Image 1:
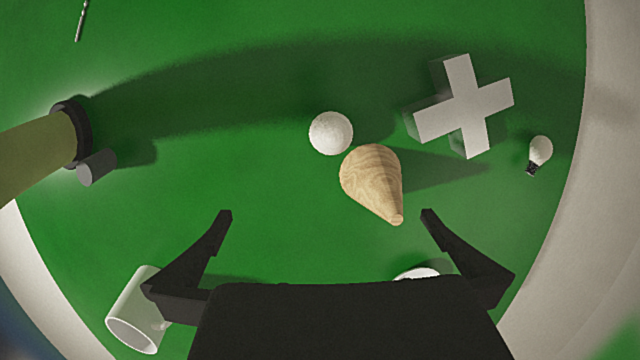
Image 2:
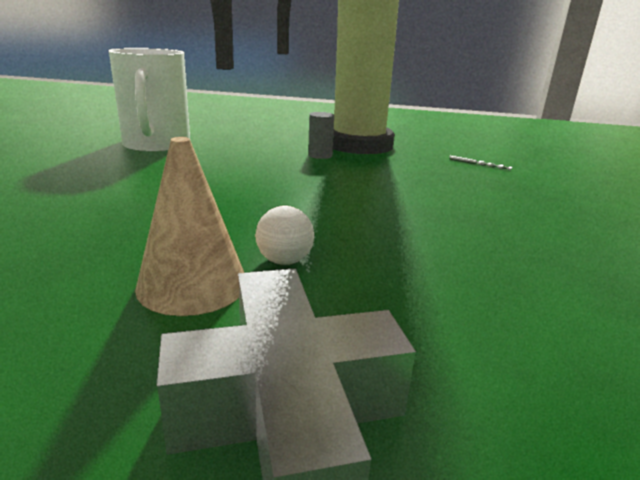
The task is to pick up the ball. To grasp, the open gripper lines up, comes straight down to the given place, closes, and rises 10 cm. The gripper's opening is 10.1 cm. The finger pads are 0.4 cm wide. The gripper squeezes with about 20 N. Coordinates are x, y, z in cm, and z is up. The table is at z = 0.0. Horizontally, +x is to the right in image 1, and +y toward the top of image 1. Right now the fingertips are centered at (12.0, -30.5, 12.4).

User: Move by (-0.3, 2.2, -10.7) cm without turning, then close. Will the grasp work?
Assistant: Yes

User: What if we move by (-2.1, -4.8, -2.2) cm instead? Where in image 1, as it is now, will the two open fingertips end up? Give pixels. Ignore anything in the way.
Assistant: (224, 256) and (368, 258)

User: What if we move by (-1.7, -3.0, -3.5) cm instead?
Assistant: (228, 225) and (371, 226)

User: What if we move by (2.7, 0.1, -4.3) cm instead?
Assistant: (288, 181) and (431, 181)

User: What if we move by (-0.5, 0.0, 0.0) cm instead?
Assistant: (223, 214) and (411, 214)
